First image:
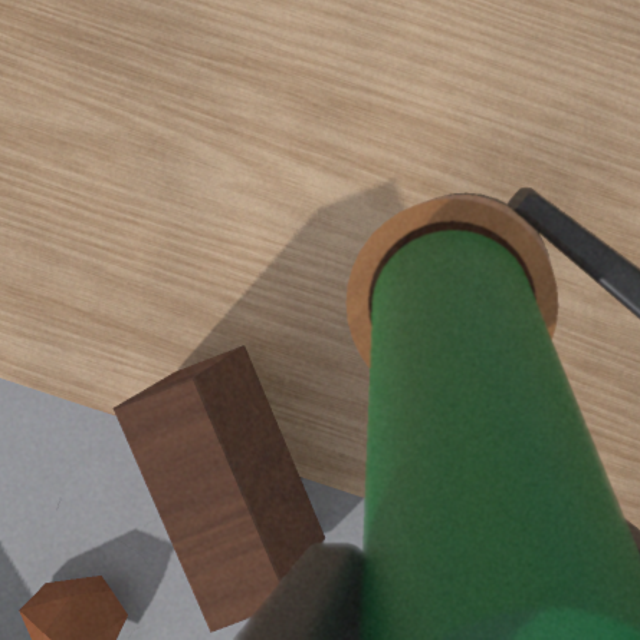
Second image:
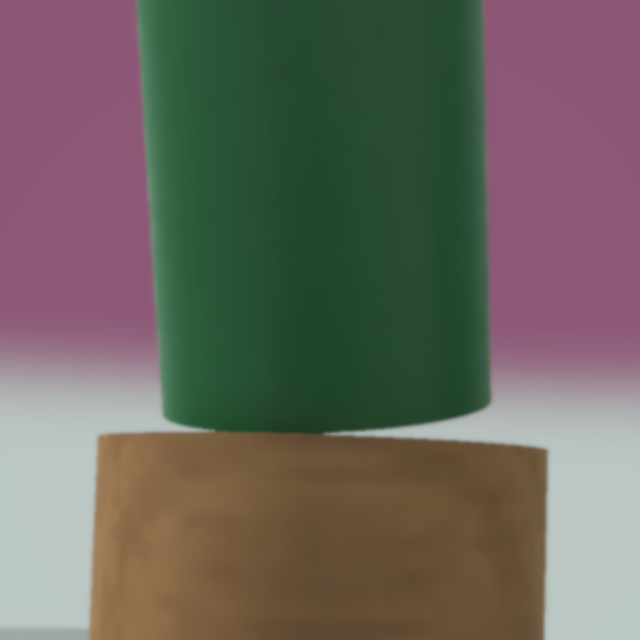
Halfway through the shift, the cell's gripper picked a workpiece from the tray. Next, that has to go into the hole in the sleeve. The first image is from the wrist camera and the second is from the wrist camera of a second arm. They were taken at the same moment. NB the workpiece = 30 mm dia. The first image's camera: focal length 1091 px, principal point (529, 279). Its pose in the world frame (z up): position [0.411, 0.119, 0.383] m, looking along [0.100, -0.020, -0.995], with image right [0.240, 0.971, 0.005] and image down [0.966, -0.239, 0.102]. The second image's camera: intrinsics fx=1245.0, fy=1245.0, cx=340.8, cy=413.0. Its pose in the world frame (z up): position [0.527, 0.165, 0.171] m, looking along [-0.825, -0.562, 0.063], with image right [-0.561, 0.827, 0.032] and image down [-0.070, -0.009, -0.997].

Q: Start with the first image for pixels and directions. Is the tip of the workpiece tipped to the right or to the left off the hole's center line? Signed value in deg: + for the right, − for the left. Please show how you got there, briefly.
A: Tip at (452, 306)
50 mm back along its center line: (472, 418)
If it were straight, that would be at (429, 351)
The difference has a component of 41.6 px to the right
At about 6.95 px/mm, that's 41.6 / 6.95 = 6.0 mm
Its tail end leans asin(6.0 / 50) = 7° that way, so its tip points to the left
Final answer: -7
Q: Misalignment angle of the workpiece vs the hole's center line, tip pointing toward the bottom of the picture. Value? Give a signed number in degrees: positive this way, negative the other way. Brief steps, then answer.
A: Tip at (452, 306)
50 mm back along its center line: (472, 418)
If it were straight, that would be at (429, 351)
The difference has a component of 68.4 px toward the bottom of the picture
At about 6.81 px/mm, that's 68.4 / 6.81 = 10.0 mm
Its tail end leans asin(10.0 / 50) = 12° that way, so its tip points toward the top of the picture
Final answer: -12
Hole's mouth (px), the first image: (452, 304)
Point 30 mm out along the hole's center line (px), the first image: (440, 327)
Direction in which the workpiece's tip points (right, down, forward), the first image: [-0.12, -0.30, 0.95]
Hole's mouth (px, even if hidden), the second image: (323, 444)
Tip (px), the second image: (327, 404)
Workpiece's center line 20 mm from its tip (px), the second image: (317, 183)
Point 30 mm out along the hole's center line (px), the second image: (333, 122)
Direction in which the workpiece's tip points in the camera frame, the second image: [0.04, 0.99, 0.16]
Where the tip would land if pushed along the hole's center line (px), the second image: (325, 444)
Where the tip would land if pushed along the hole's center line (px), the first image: (453, 304)
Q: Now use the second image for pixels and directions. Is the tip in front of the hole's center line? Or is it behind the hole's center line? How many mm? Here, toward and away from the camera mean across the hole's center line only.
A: 0.2 mm in front
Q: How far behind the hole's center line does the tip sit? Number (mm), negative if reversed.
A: -0.2
